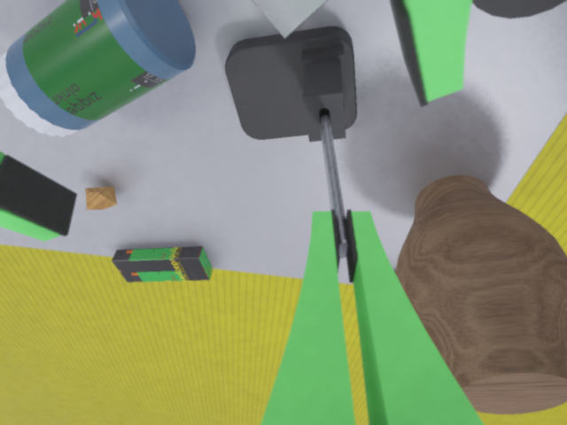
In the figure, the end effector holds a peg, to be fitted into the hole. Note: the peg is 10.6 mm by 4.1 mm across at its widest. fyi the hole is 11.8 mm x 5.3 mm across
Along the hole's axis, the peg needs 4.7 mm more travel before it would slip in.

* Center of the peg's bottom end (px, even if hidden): (324, 124)
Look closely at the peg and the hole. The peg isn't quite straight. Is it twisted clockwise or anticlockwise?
clockwise
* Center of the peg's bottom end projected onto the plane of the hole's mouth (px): (324, 118)
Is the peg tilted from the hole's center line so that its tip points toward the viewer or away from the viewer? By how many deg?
2.7° toward
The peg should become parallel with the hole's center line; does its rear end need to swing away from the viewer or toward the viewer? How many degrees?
2.7° toward
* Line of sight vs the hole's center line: 31.5°
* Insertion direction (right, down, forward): [0.08, -0.71, 0.70]
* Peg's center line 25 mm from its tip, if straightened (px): (324, 155)
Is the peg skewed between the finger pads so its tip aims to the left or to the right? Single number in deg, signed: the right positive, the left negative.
-1.3
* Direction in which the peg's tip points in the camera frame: [-0.01, -0.74, 0.68]
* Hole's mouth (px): (324, 118)
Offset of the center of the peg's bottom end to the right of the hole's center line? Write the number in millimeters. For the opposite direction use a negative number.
0.0
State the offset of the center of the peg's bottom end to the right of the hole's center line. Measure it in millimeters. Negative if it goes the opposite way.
0.0
